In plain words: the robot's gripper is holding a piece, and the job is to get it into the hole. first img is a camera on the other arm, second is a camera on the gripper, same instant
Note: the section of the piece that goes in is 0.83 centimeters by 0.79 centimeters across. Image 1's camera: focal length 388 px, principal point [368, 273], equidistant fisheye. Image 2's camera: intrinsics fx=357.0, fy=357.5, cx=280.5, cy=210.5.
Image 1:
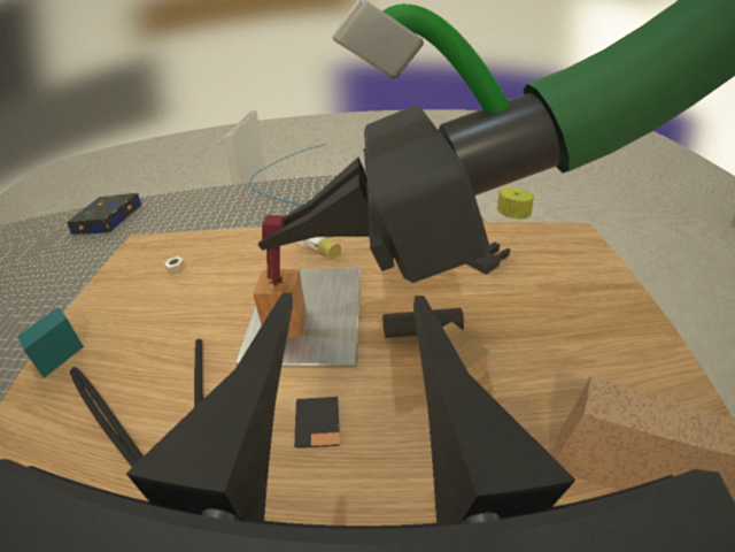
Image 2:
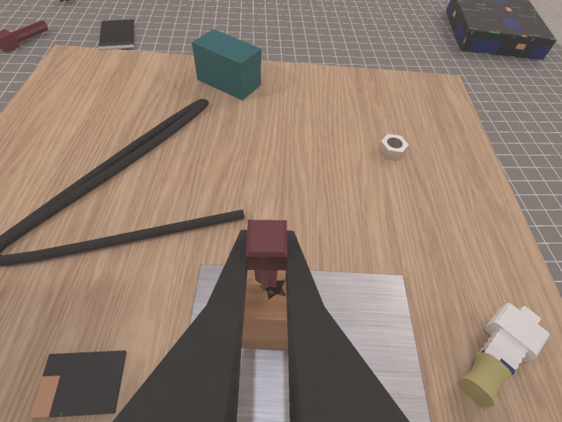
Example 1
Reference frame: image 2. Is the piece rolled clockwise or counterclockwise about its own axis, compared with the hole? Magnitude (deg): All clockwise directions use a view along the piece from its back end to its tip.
Counterclockwise, 2°

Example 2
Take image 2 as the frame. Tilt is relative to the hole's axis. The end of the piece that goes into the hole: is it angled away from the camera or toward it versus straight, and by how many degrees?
Away from the camera, 9°

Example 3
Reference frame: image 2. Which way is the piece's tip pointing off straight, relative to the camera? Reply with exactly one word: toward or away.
away

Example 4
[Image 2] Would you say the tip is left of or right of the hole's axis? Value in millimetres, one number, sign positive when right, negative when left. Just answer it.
-2.8

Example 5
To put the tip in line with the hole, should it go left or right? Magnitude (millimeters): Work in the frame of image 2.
Right, 2.8 mm

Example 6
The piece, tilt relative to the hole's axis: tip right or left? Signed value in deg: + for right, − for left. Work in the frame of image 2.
1
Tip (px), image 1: [274, 278]
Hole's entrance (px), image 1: [276, 281]
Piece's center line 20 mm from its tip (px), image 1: [273, 251]
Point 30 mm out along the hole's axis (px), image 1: [268, 240]
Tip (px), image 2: [266, 281]
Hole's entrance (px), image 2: [273, 287]
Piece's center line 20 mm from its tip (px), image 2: [266, 263]
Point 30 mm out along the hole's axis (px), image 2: [277, 247]
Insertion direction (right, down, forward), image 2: [-0.06, 0.59, 0.80]
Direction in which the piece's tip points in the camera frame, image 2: [-0.04, 0.46, 0.89]
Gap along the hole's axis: 4.3 mm
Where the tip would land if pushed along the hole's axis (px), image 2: [266, 285]
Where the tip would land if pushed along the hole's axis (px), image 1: [275, 283]

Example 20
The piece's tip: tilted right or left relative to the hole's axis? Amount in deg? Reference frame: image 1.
Left, 8°

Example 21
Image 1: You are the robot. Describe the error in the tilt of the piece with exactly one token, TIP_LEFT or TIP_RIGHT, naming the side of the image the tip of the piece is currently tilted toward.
TIP_LEFT

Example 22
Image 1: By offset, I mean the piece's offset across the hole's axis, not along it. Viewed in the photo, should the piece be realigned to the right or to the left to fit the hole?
Right

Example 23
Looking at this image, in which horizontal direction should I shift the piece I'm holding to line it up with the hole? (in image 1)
To the right.
